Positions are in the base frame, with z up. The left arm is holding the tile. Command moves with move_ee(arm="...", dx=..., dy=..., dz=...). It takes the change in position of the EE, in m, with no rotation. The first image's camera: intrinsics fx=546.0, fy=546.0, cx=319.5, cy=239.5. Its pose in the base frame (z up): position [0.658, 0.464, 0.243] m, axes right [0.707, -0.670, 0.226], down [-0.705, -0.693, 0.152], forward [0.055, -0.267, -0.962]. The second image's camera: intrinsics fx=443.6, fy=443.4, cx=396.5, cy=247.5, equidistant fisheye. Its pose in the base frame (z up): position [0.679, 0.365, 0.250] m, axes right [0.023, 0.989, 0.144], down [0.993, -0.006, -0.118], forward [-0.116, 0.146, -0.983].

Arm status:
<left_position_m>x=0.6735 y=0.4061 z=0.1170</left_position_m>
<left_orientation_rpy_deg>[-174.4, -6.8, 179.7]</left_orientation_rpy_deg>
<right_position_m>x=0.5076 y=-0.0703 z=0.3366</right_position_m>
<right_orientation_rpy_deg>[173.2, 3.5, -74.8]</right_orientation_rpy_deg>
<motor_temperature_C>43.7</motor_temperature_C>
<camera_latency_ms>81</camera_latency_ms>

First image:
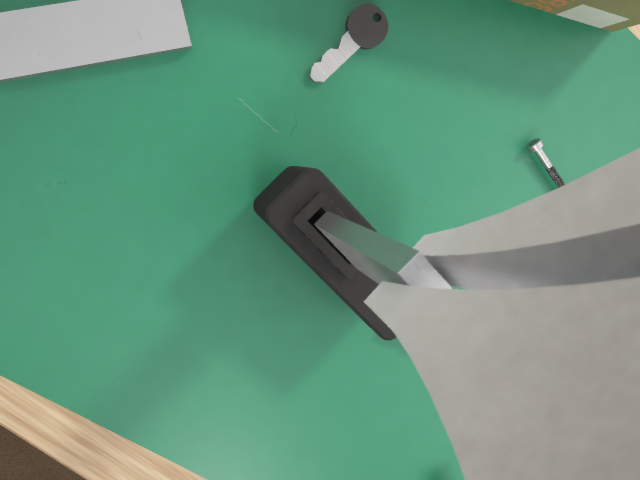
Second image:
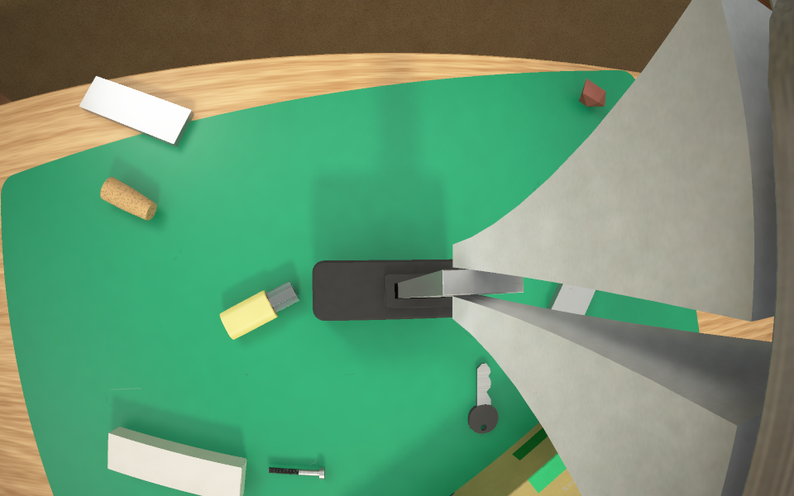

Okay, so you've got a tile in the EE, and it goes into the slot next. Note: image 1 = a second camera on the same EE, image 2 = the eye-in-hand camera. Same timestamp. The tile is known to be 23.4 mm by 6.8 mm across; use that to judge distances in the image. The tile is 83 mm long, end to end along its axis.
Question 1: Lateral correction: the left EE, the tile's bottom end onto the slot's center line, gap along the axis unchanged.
move_ee(arm="left", dx=0.0000, dy=0.0001, dz=0.0000)

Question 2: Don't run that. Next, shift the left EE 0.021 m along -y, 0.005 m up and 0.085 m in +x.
move_ee(arm="left", dx=0.0850, dy=-0.0210, dz=0.0050)
